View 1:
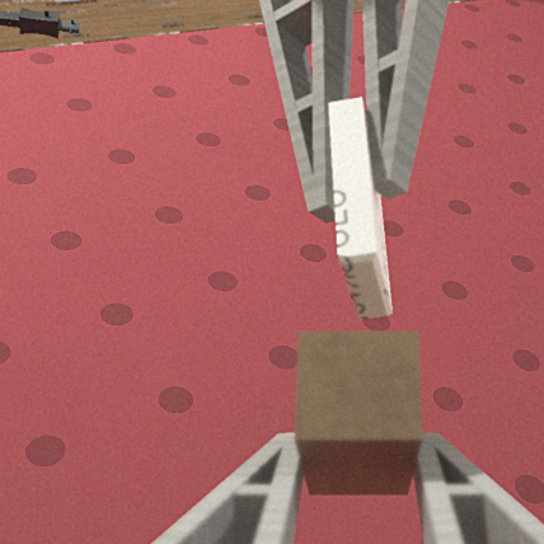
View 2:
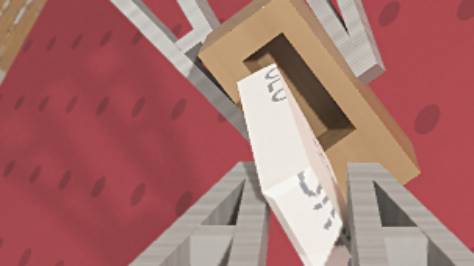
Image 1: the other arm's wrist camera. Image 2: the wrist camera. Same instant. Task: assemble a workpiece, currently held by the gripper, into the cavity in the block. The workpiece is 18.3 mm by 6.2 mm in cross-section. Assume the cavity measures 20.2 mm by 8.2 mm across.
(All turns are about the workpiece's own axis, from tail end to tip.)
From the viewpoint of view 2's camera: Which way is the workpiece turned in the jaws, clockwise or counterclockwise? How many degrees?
Counterclockwise, 27°

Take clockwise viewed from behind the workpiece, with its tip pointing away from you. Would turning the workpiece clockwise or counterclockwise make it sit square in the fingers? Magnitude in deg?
Clockwise, 27°

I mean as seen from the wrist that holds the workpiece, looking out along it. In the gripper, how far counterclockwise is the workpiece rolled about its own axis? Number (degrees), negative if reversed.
27
